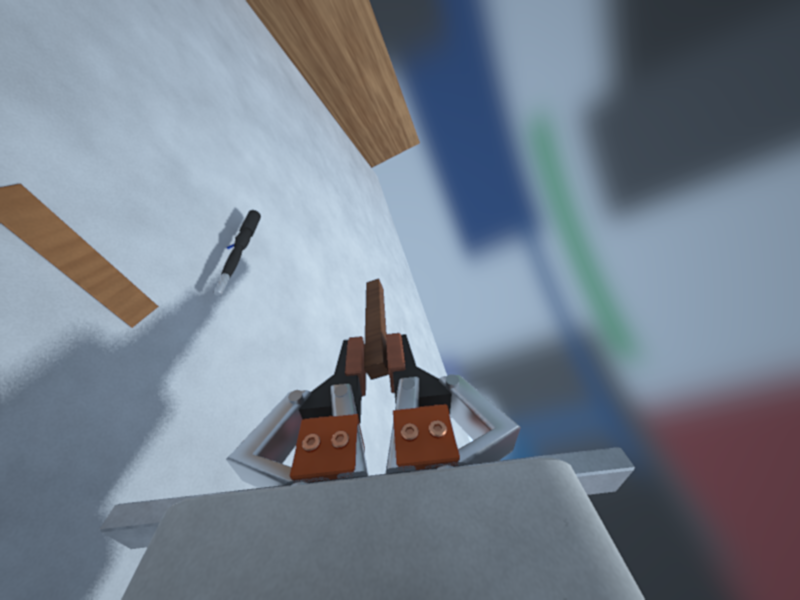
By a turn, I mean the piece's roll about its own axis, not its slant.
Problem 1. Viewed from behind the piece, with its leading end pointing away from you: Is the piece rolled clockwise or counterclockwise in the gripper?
counterclockwise
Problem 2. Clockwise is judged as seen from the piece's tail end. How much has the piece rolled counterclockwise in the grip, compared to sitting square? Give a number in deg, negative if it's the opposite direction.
16
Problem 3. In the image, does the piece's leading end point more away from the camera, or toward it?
away
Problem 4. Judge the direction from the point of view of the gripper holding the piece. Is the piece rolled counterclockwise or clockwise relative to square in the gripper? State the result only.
counterclockwise
